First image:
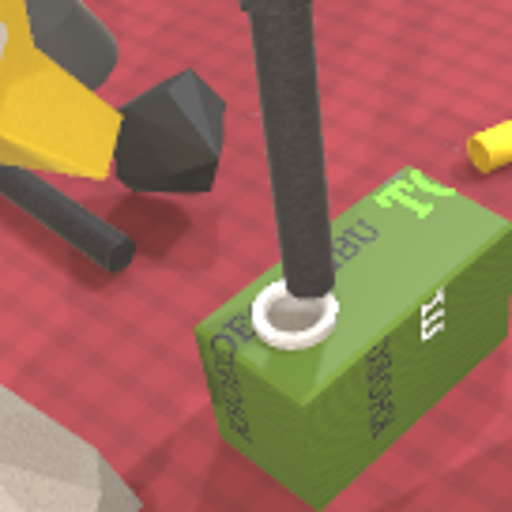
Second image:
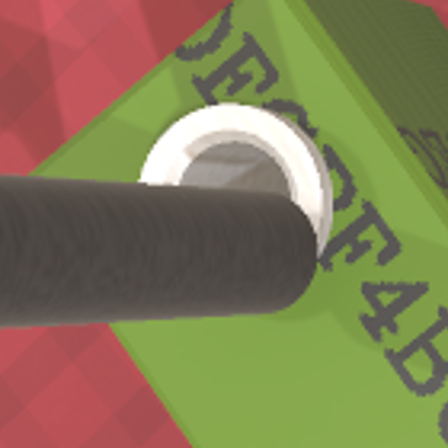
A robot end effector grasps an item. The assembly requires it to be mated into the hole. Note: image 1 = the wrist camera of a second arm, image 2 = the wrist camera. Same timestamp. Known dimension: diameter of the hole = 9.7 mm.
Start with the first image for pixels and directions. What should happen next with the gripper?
Shift the item 3 mm left and 4 mm towards the camera. Then push it straight in.
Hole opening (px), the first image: [294, 309]
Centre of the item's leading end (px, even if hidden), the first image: [310, 283]
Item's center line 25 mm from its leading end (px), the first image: [298, 177]
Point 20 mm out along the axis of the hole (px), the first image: [282, 227]
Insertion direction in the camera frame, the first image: [-0.01, 0.59, 0.81]
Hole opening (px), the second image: [228, 204]
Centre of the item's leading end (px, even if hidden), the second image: [264, 252]
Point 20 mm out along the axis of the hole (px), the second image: [99, 198]
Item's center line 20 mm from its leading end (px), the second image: [137, 251]
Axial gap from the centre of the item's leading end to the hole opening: 2 mm
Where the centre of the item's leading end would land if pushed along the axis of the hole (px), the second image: [274, 252]
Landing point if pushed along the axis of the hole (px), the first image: [311, 290]
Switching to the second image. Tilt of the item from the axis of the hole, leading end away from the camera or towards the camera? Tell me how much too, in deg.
0°
